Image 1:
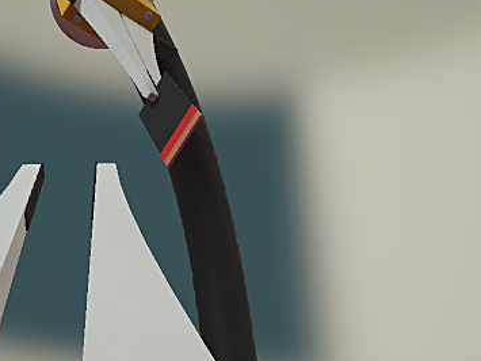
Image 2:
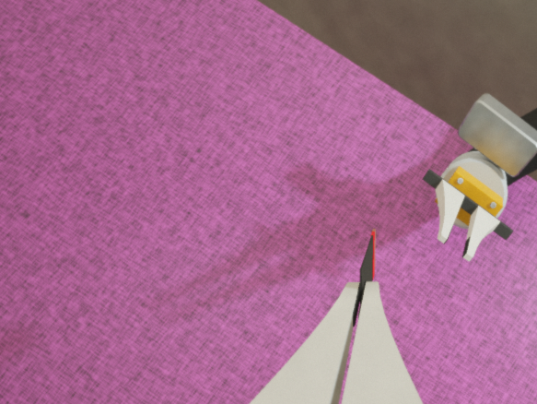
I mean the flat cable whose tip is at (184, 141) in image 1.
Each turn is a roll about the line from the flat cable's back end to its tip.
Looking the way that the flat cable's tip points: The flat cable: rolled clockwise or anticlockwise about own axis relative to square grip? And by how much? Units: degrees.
clockwise, 3 degrees
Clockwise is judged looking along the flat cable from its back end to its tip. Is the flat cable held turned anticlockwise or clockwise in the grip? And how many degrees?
clockwise, 3 degrees
